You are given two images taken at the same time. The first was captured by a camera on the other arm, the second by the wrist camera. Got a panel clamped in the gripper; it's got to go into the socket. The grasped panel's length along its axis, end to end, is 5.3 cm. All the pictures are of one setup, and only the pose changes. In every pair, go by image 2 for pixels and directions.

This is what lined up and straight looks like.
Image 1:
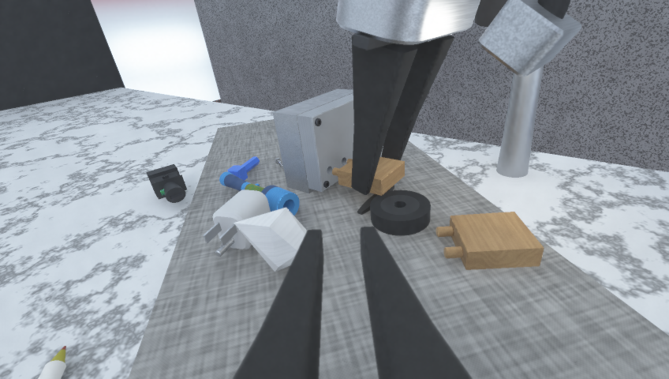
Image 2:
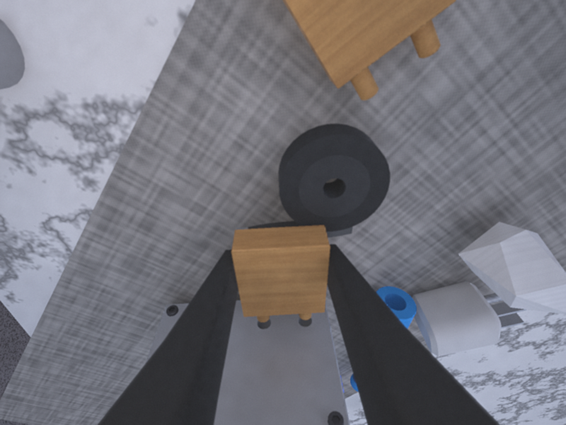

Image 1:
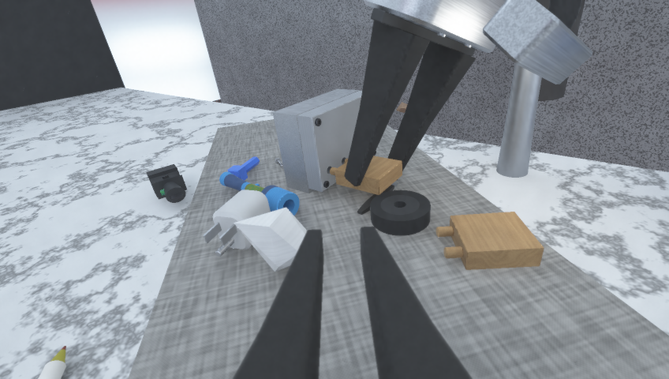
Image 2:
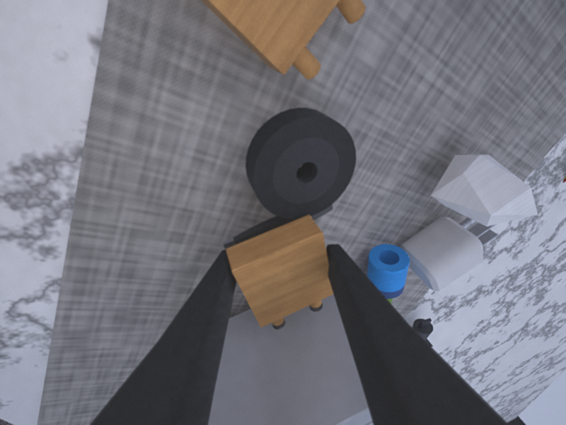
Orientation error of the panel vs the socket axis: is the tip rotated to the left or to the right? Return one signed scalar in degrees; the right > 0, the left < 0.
-0.1
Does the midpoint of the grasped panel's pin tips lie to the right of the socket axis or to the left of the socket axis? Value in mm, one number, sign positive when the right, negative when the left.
0.2

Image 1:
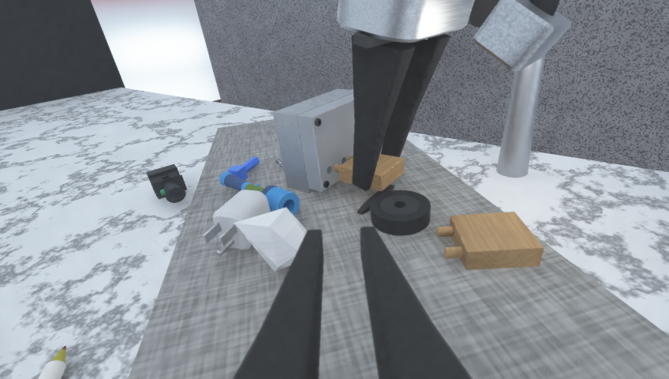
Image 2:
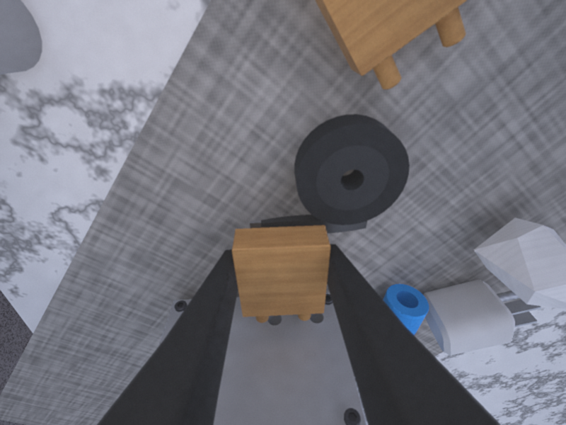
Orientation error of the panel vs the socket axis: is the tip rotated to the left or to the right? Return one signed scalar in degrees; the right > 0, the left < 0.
0.0
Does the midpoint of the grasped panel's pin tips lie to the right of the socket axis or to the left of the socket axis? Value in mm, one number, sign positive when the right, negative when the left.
-6.4

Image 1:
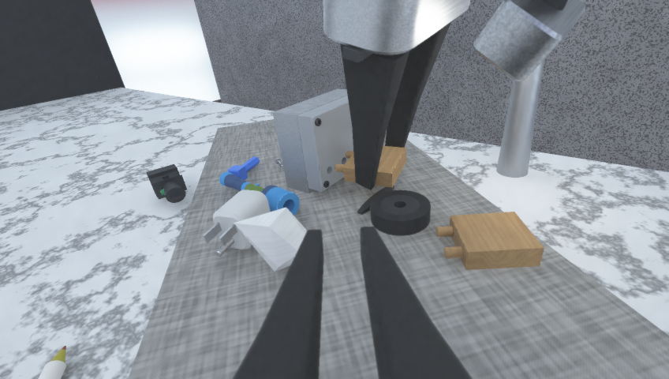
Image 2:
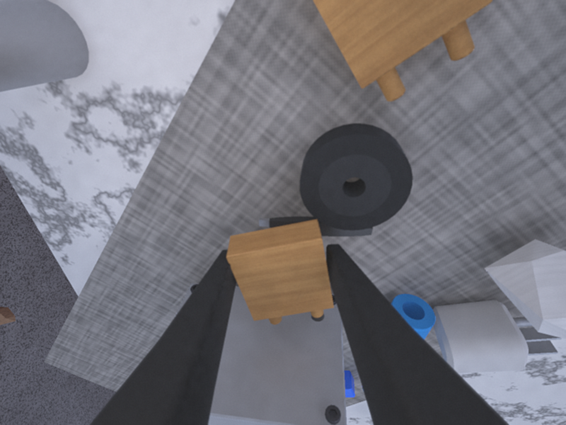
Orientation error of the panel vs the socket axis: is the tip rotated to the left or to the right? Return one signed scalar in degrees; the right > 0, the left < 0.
9.9
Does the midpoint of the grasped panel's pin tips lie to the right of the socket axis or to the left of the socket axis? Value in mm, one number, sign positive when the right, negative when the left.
-0.5

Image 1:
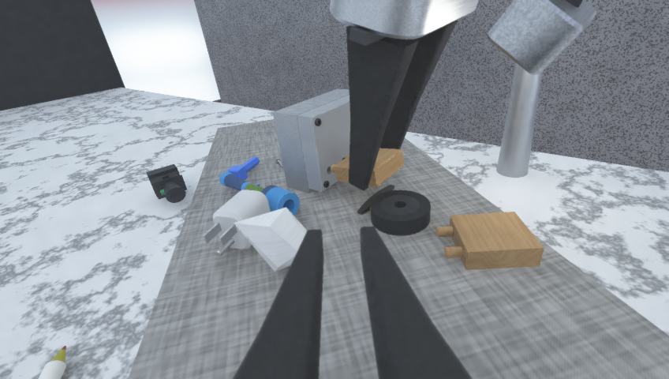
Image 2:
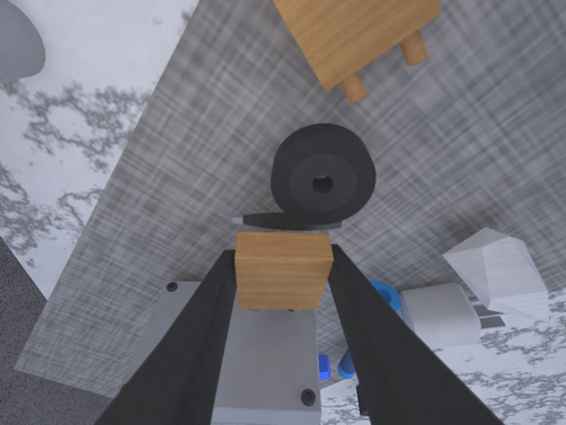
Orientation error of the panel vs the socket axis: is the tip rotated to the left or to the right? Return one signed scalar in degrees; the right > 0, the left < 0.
-4.3
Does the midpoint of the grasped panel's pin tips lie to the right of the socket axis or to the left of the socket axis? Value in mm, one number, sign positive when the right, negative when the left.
1.8

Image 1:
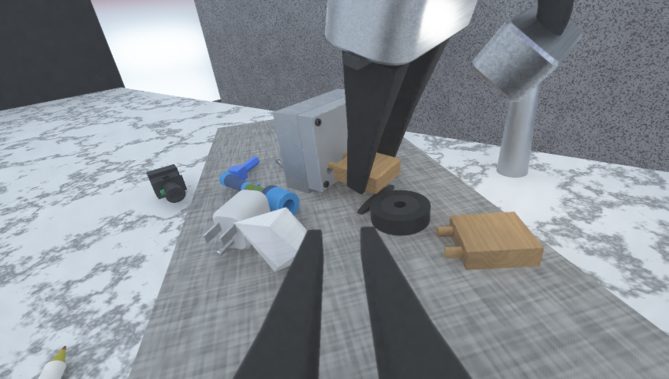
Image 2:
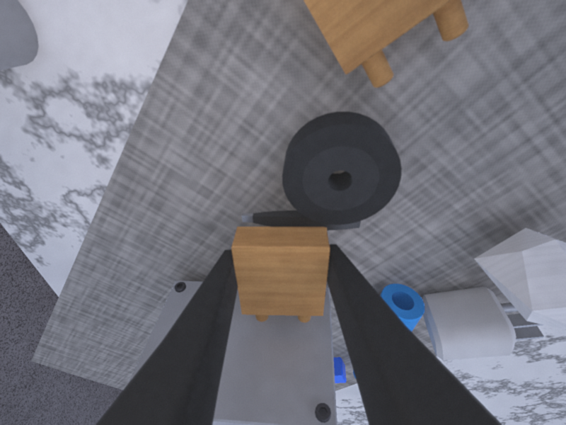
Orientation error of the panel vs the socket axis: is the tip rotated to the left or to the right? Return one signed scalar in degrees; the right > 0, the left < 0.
-1.5
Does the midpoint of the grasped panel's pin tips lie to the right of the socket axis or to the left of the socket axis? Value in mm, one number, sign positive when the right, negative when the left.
-1.7
